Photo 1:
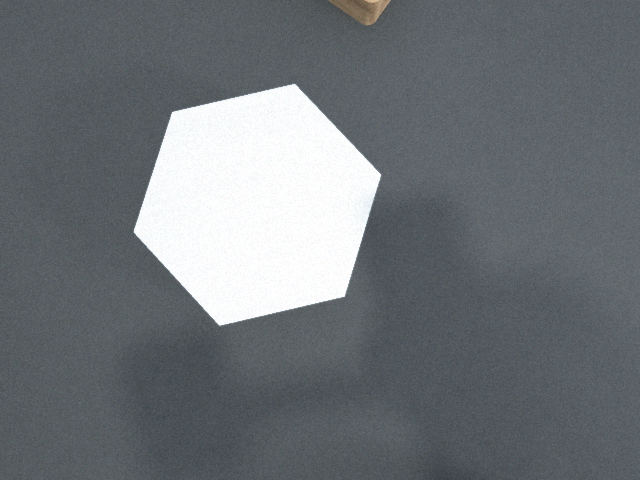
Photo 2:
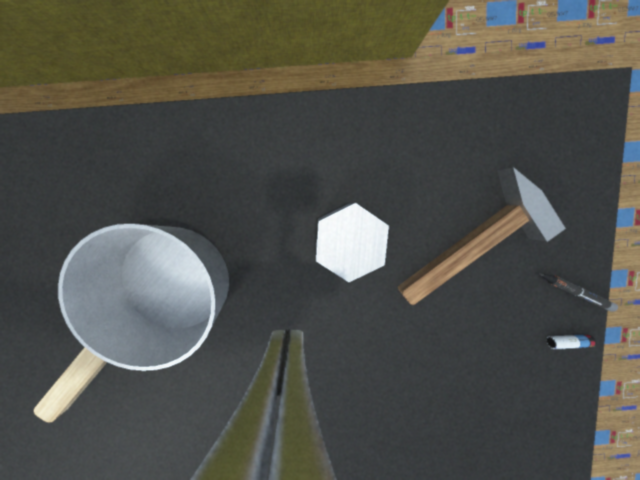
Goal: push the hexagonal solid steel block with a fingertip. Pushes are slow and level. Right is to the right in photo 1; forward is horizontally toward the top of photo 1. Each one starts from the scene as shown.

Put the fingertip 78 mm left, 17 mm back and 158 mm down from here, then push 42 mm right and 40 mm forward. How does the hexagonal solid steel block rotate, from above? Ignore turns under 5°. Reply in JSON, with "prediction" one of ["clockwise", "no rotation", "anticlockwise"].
{"prediction": "anticlockwise"}

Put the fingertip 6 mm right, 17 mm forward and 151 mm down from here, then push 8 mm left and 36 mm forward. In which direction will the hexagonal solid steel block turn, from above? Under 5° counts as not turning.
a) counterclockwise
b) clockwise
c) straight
a

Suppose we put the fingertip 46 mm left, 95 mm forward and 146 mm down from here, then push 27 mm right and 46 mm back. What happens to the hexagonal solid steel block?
It slides, and turns clockwise by about 30° (seen from above).

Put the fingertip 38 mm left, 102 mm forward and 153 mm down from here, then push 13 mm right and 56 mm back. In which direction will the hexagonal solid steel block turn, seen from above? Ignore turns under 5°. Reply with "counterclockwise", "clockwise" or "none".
clockwise

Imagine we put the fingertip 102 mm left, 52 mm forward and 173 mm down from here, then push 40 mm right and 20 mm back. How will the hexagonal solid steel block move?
It slides, and turns counterclockwise by about 25° (seen from above).

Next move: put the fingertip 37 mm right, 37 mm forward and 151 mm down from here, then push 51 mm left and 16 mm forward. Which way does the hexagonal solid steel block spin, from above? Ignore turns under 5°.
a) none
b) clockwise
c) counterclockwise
c
